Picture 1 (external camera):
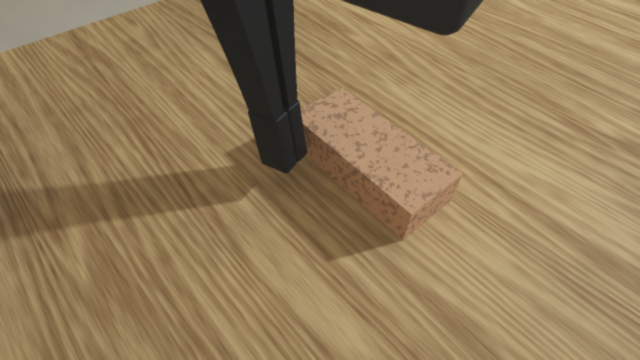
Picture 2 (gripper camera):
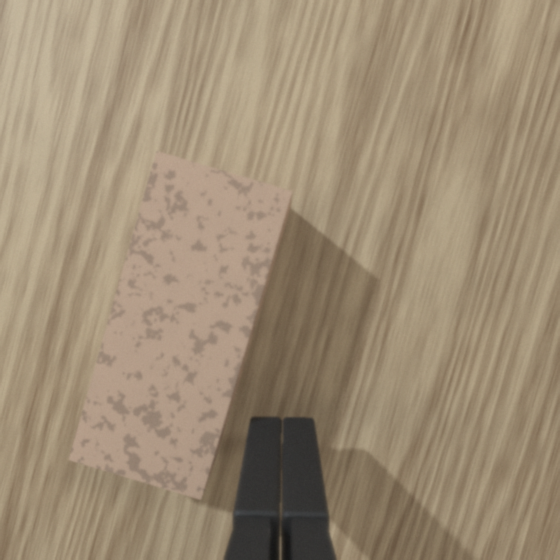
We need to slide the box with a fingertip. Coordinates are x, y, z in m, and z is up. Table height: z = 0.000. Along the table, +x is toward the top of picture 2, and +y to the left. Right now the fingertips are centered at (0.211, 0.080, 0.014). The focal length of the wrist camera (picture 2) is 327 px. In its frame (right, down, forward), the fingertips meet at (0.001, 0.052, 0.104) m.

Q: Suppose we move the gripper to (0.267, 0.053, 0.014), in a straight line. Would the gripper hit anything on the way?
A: No.
